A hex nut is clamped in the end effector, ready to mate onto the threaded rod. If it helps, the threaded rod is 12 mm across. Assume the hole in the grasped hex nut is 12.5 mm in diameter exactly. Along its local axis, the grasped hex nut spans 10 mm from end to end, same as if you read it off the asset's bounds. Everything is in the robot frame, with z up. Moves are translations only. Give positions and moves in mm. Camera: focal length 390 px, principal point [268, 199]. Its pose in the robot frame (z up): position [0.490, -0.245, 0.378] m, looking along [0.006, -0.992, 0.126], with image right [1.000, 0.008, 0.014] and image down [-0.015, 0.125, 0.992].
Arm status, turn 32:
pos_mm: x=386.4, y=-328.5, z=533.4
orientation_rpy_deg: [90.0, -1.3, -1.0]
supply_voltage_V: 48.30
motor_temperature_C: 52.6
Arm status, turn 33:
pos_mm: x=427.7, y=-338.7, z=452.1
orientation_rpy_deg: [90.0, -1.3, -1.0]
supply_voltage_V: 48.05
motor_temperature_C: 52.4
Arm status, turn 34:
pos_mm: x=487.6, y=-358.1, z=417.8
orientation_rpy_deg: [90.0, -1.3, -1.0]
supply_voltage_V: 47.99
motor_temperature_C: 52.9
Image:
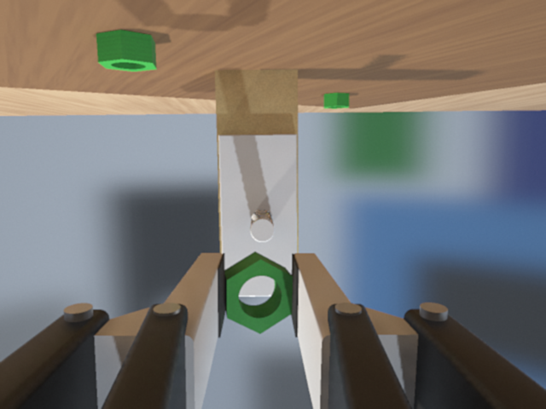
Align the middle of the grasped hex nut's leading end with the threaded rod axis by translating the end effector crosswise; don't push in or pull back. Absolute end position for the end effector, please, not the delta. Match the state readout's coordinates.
x=490.6, y=-358.2, z=413.6
